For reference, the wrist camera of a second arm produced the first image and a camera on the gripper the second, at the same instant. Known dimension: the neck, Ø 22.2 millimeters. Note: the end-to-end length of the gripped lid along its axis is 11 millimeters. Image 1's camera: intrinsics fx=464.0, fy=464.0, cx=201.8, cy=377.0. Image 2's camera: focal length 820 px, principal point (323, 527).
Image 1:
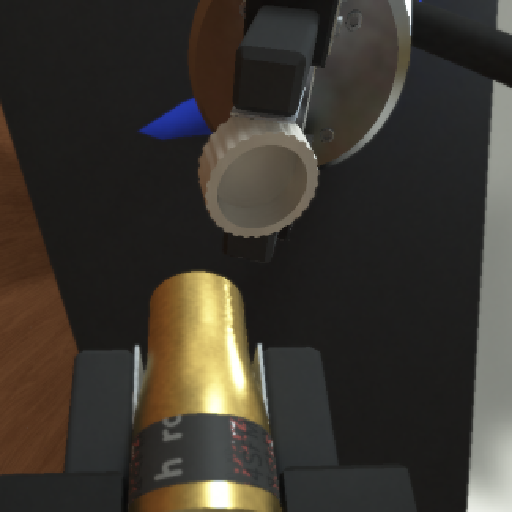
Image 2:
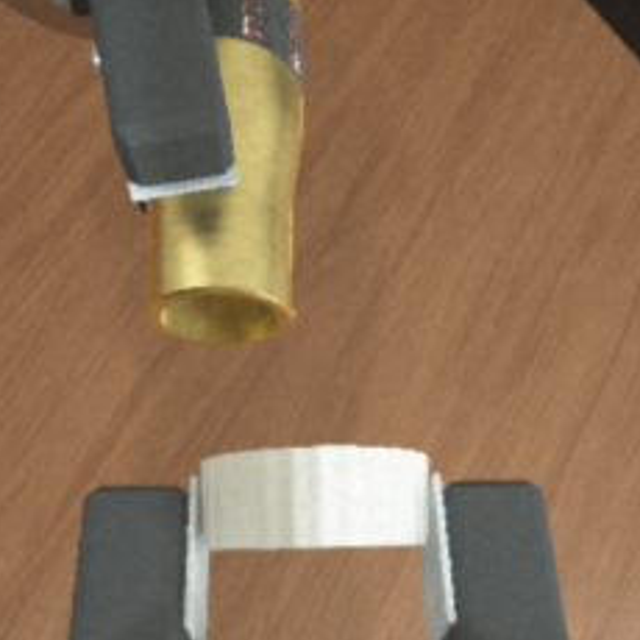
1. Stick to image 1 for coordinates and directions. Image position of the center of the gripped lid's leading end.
(262, 190)
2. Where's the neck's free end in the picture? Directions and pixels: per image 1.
(196, 305)
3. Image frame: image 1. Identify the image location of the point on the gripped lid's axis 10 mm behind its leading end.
(253, 168)
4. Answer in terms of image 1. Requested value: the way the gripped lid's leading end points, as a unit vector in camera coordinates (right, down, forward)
[0.16, 0.81, -0.56]
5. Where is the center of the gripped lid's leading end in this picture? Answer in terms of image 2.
(313, 461)
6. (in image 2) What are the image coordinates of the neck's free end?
(221, 320)
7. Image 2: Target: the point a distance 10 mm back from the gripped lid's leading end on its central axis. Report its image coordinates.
(315, 539)
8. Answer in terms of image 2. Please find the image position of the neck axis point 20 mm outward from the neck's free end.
(221, 446)
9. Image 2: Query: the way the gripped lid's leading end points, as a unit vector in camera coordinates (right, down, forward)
[-0.03, -1.00, 0.03]
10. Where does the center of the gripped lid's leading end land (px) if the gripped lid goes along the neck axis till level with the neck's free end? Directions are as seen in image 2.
(309, 267)
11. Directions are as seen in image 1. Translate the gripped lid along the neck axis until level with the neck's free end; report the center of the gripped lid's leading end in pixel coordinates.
(275, 261)
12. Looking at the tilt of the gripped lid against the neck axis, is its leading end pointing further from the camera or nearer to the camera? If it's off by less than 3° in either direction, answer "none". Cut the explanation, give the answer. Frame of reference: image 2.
Nearer
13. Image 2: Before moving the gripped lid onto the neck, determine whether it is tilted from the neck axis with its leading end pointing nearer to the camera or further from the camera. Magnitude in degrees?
Nearer, 7°
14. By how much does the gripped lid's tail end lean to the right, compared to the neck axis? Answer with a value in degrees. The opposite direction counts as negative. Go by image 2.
+1
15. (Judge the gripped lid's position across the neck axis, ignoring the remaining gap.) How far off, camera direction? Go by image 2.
17.6 mm too close to the camera.
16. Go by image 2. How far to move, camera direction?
17.6 mm away from the camera.
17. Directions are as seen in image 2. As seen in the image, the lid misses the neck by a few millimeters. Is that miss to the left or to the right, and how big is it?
To the right, 12.8 mm
